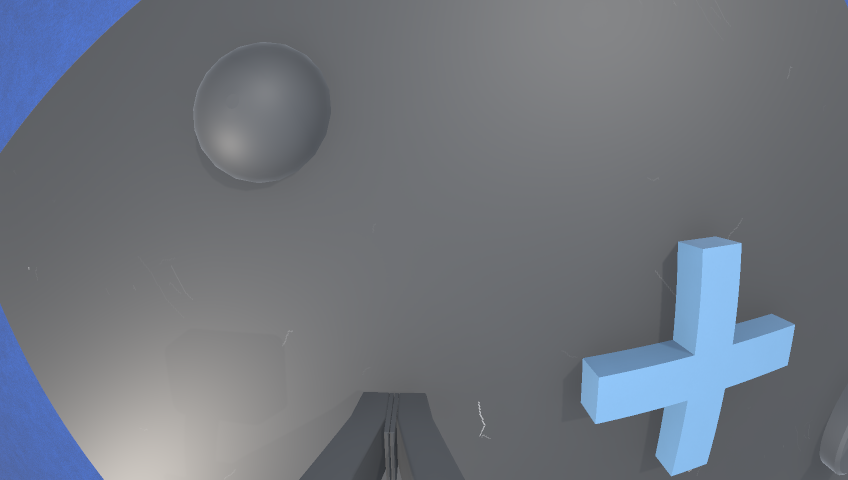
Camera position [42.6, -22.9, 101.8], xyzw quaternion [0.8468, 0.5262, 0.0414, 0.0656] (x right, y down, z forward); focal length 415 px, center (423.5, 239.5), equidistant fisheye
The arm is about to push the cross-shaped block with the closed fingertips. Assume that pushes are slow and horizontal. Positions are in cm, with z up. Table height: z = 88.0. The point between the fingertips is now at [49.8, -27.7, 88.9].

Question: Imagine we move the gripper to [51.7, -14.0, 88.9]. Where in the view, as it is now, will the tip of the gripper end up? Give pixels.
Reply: [725, 293]

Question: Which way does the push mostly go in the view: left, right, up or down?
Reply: right

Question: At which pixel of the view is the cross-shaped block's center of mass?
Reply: [699, 364]

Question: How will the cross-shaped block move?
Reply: It slides, and turns clockwise by about 40° (seen from above).
